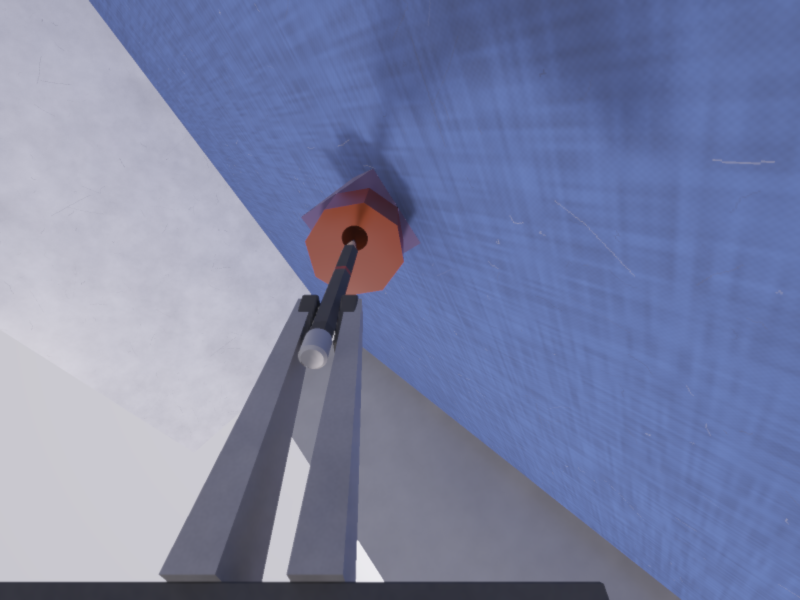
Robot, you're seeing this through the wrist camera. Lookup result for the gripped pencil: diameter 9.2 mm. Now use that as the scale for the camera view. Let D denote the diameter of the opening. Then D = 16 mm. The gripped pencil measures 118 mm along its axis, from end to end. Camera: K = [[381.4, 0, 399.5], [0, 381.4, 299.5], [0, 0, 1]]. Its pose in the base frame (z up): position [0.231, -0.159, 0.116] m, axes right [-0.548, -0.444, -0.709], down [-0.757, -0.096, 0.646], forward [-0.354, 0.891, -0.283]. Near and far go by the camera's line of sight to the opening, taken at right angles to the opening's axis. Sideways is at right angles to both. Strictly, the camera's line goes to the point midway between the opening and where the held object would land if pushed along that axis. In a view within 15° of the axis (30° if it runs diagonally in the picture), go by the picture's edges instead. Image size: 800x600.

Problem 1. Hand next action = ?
It's lined up and straight, so push it straight in.

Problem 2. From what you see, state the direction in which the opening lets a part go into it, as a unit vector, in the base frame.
[0.02, 0.84, -0.54]

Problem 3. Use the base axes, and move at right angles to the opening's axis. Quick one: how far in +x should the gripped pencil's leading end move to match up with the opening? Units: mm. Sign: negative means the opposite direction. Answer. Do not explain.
-0.5

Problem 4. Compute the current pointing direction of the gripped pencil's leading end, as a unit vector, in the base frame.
[0.02, 0.84, -0.55]
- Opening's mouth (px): x=354, y=238
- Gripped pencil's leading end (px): x=353, y=240
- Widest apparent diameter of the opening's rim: 27 px
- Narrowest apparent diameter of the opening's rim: 25 px
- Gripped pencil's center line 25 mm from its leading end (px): x=348, y=255
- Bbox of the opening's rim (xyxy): [341, 225, 368, 250]
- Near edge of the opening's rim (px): x=359, y=226
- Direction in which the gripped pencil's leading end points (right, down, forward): [0.00, -0.45, 0.89]
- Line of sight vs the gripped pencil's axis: 19°
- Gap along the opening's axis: 6.1 mm
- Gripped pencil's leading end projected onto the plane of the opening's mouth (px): x=354, y=237
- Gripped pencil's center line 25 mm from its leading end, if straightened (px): x=348, y=255
